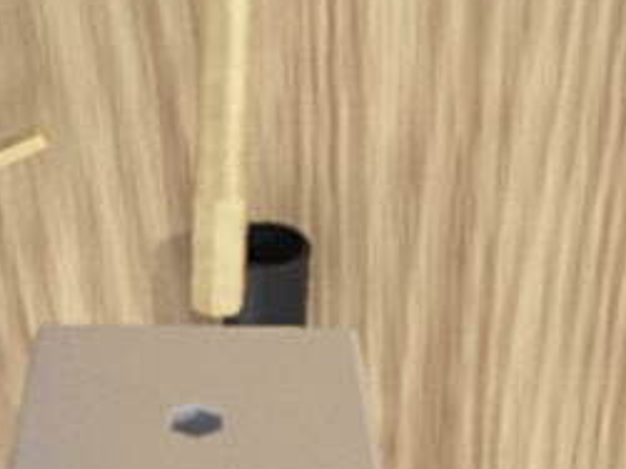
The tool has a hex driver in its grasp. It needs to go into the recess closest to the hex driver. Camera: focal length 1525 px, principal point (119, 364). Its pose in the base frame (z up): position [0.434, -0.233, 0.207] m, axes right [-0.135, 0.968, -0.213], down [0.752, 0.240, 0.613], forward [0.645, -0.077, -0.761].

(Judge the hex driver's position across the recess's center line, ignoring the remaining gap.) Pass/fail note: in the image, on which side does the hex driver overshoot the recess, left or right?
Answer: Right

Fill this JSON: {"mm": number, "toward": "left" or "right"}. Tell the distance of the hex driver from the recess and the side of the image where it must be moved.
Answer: {"mm": 1.5, "toward": "left"}

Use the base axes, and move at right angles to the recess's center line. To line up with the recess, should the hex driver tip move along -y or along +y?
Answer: -y

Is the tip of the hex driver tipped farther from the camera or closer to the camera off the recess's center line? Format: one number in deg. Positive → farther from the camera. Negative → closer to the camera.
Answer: -3.4

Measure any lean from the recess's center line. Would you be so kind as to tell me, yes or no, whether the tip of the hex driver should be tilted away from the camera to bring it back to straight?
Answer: Yes

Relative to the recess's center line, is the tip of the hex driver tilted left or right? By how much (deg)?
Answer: left, 0.6°

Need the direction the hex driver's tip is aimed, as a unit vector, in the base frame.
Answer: [0.96, 0.18, 0.22]

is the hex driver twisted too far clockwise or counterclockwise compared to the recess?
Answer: clockwise

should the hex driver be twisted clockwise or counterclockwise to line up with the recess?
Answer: counterclockwise

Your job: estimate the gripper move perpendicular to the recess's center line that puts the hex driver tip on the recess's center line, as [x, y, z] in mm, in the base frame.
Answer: [0.2, -1.5, 0.3]

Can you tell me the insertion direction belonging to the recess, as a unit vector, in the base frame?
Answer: [0.97, 0.18, 0.17]

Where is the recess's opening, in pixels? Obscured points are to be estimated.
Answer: (196, 420)

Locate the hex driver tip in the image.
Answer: (216, 308)

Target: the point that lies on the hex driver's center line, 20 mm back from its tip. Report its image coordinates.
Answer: (225, 68)

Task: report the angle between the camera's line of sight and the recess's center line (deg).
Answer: 58.9°

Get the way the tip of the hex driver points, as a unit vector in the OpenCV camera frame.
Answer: [-0.01, 0.90, 0.43]

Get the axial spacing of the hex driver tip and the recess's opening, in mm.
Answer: 10.8 mm

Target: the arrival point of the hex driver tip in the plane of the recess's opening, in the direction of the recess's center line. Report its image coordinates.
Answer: (214, 420)

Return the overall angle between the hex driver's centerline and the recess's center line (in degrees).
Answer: 3.4°
